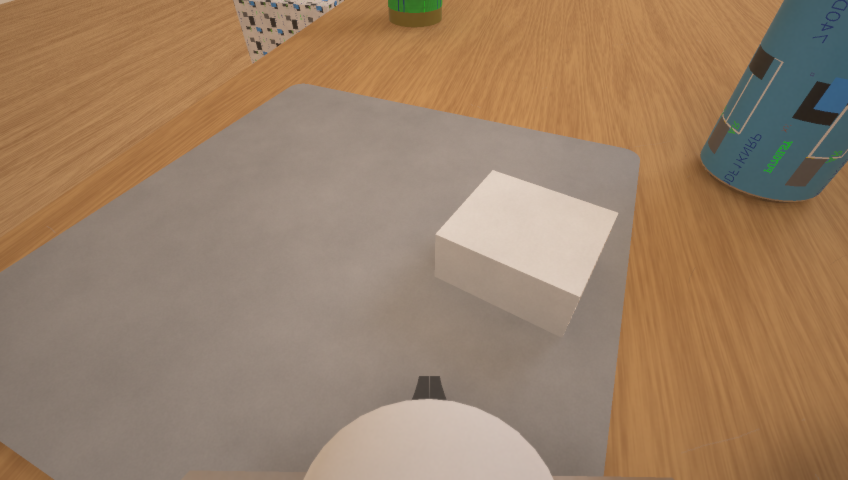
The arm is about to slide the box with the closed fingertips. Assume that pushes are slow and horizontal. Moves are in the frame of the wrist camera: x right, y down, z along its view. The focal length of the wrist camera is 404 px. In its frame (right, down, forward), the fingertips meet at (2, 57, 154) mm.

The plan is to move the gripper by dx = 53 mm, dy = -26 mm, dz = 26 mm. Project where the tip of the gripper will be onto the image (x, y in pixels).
(546, 309)

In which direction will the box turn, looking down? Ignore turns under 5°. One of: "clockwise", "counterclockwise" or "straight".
counterclockwise

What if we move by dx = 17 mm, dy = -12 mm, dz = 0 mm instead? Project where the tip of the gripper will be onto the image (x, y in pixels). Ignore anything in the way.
(472, 357)

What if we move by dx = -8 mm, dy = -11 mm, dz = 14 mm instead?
(410, 349)
